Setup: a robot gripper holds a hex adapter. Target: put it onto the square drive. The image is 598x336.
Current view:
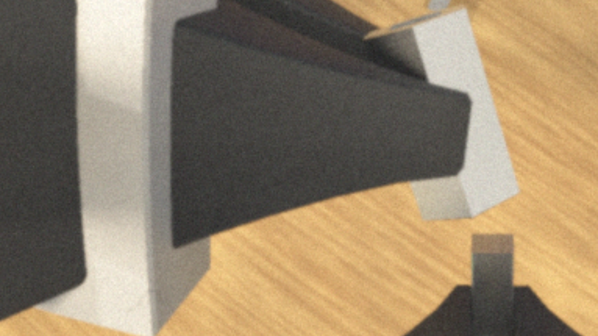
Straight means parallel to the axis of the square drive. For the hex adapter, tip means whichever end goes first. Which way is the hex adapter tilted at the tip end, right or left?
Right

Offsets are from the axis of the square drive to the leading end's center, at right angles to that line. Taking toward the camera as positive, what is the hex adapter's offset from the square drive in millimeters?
8.0 mm

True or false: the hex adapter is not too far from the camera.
True

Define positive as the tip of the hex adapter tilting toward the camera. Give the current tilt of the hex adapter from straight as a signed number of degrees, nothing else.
4.0

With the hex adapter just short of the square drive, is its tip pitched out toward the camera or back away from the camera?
Out toward the camera

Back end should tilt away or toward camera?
toward

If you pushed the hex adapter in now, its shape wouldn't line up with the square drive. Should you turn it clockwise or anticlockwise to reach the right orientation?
Turn it clockwise.

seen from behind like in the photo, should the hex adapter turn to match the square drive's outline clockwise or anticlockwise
clockwise

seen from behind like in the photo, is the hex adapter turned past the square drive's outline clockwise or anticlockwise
anticlockwise

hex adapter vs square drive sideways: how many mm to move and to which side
3.0 mm, right

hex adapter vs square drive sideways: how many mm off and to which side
3.0 mm, left

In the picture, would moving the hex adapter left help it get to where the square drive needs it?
No
